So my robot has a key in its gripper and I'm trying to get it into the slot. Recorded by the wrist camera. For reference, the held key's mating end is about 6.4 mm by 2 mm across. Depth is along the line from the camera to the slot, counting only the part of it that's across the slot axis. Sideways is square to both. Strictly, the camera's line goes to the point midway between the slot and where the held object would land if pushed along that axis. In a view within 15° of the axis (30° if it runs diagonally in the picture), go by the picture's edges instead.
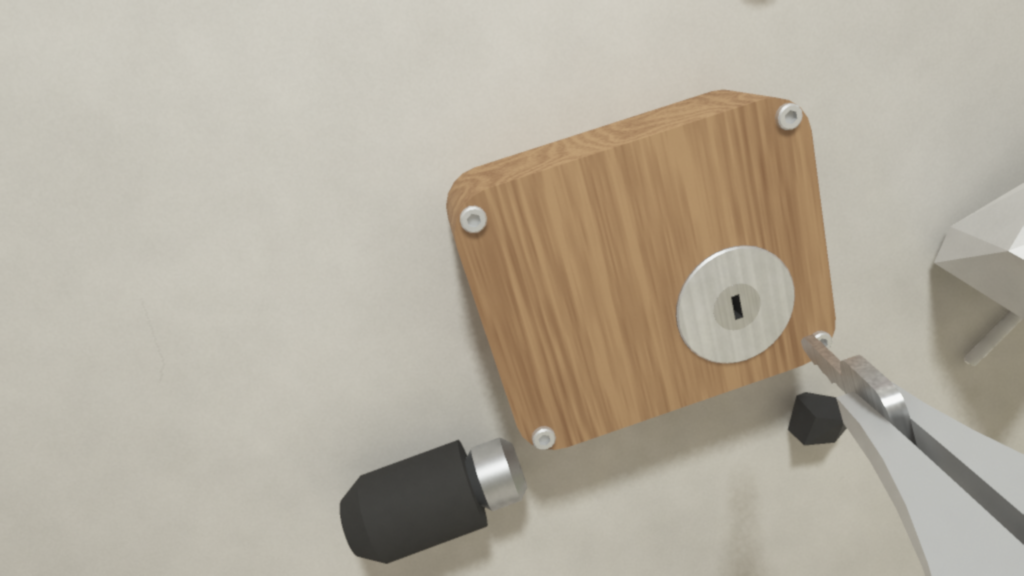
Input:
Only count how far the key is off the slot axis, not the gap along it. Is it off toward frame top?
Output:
Yes
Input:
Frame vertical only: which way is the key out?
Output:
Toward the top
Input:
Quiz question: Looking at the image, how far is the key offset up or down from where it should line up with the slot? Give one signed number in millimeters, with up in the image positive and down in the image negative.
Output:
+2.9 mm
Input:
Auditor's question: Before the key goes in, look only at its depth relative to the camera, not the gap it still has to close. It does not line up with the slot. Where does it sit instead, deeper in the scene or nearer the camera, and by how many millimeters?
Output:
Deeper in the scene, 2.4 mm
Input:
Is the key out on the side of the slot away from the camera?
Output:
Yes
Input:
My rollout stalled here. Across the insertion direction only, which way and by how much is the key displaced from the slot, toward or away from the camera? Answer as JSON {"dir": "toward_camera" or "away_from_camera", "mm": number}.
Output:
{"dir": "away_from_camera", "mm": 2.4}
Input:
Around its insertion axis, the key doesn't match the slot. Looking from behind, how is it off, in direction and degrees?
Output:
Counter-clockwise by 5°
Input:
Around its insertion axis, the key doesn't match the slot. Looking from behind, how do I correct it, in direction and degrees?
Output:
Clockwise by 5°
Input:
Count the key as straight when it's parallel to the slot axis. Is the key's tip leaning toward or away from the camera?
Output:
It's leaning away from the camera.
